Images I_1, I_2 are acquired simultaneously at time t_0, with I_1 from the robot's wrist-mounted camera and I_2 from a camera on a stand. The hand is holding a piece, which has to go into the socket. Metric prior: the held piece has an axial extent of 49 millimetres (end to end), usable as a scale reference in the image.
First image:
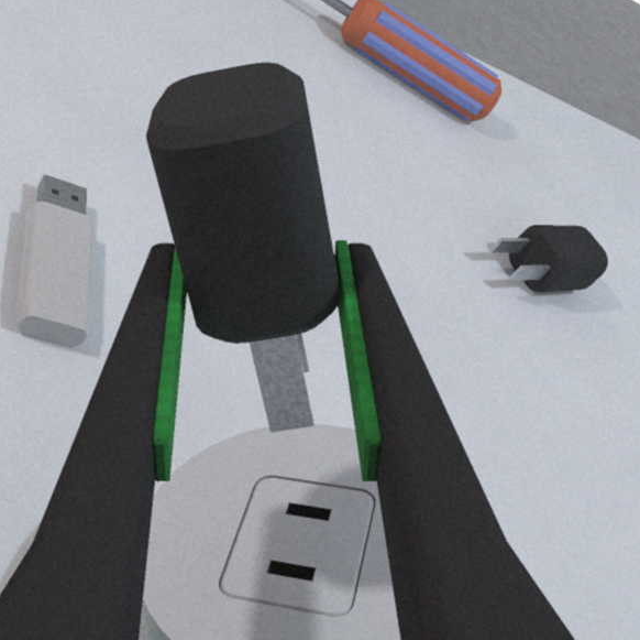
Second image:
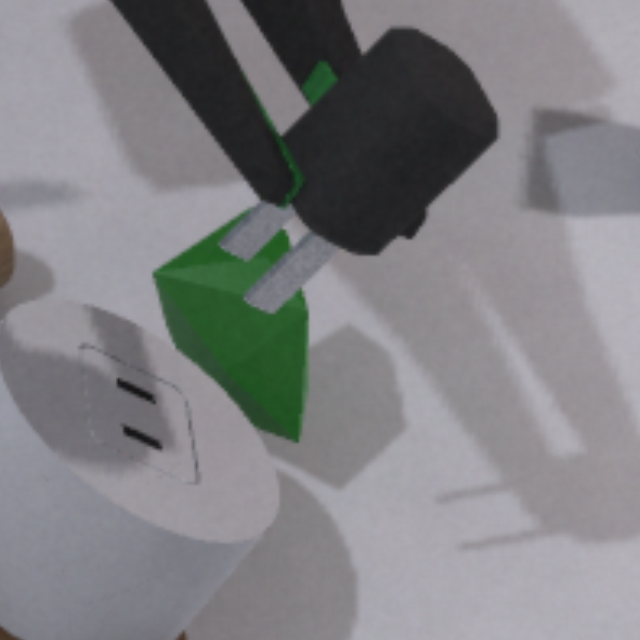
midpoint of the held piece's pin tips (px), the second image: (244, 279)
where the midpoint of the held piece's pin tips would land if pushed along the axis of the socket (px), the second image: (138, 412)
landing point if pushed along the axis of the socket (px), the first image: (299, 542)
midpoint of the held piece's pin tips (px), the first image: (290, 399)
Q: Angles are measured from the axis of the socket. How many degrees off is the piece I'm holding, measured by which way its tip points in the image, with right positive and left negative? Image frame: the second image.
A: -6.6°
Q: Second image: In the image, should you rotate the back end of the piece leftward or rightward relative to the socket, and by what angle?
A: Leftward, 6.6°
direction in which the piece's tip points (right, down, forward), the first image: [0.19, 0.86, 0.47]
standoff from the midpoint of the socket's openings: 31 mm
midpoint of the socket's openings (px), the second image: (139, 414)
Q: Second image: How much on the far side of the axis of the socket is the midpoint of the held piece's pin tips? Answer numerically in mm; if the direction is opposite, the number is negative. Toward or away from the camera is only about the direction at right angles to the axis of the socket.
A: 0
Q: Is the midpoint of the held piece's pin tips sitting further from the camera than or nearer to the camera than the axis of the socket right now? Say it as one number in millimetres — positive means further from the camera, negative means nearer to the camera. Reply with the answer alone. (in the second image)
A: 0
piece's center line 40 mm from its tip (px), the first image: (237, 156)
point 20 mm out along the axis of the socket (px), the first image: (294, 450)
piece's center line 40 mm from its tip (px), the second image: (414, 112)
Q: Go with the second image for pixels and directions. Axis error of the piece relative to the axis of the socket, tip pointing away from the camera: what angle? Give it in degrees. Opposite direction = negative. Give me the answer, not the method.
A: -3.3
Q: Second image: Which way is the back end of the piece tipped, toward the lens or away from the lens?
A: Away from the lens
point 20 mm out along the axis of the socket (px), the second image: (207, 327)
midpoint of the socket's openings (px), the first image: (300, 540)
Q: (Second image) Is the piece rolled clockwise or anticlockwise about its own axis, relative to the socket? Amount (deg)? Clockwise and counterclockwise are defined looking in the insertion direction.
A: anticlockwise, 15.8°
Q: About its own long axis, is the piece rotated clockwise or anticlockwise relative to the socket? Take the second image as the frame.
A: anticlockwise
